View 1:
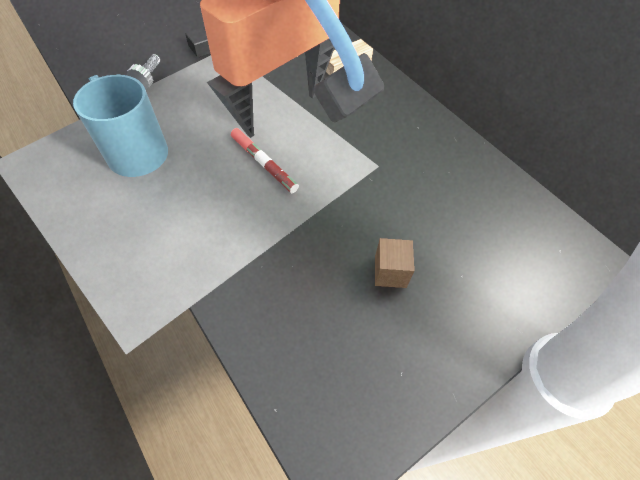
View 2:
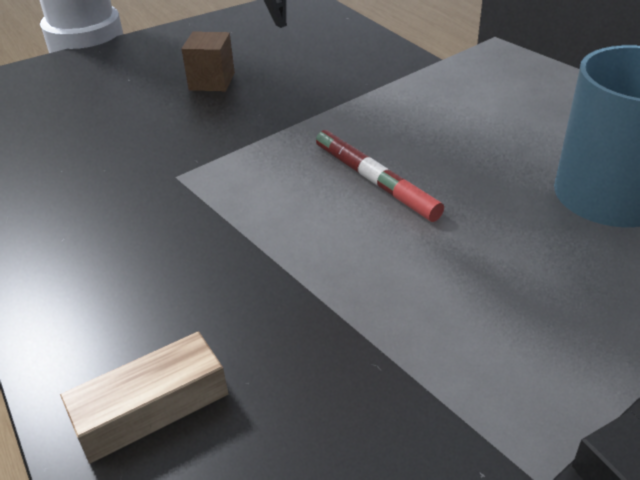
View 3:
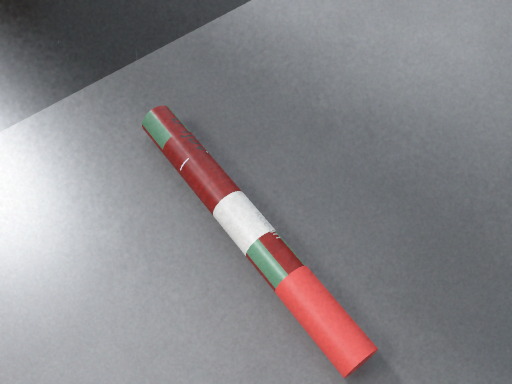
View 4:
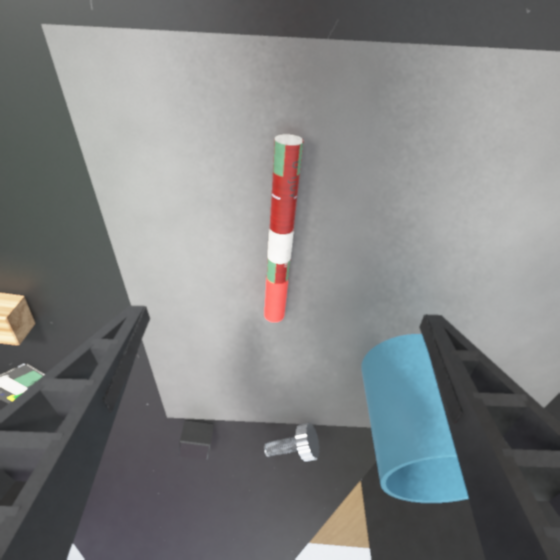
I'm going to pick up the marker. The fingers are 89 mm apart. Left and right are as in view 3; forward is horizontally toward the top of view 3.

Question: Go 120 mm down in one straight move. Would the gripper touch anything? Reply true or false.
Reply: false
